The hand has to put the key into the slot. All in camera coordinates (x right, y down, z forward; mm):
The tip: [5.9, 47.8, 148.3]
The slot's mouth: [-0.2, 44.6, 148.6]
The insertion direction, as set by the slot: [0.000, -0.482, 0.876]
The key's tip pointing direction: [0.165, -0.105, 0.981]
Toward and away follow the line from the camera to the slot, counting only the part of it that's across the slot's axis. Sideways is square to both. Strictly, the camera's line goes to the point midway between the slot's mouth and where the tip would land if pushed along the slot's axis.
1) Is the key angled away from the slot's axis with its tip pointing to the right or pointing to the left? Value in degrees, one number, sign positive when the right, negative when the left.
9

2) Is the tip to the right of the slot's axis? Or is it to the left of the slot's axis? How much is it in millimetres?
Right, 6.1 mm

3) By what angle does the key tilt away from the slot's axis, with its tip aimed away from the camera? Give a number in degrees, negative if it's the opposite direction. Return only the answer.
23

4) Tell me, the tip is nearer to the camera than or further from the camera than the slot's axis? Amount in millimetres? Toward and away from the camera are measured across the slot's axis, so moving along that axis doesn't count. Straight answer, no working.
Further, 2.8 mm
